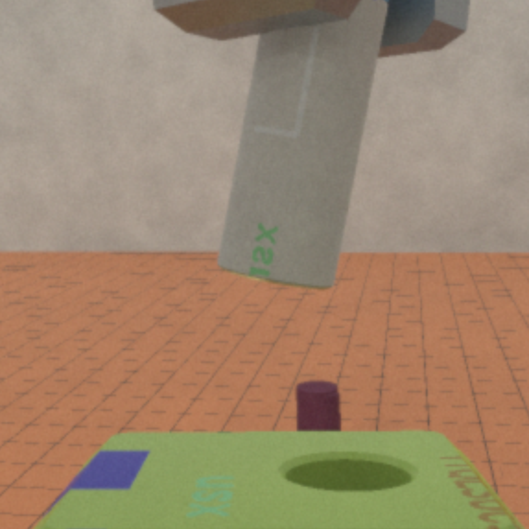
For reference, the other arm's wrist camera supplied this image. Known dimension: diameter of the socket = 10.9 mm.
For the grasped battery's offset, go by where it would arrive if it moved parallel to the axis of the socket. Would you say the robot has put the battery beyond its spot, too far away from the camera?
Yes
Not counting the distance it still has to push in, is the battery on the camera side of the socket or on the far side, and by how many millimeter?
On the far side, 1.9 mm.
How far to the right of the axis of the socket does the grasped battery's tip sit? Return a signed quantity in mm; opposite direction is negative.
-6.2
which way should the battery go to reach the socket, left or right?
right
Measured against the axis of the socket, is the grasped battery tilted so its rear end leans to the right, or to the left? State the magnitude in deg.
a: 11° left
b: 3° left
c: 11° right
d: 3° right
c
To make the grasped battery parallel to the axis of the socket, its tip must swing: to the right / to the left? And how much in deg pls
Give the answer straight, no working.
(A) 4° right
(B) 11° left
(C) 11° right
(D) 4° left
C
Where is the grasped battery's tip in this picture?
[274, 278]
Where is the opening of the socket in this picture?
[347, 469]
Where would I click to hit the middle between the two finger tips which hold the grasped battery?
[319, 41]
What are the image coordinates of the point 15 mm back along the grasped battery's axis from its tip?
[306, 110]
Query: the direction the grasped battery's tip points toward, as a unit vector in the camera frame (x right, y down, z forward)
[-0.18, 0.98, 0.06]
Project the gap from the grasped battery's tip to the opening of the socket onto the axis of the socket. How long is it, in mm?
16.5 mm
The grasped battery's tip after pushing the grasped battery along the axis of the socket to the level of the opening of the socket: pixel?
[276, 463]
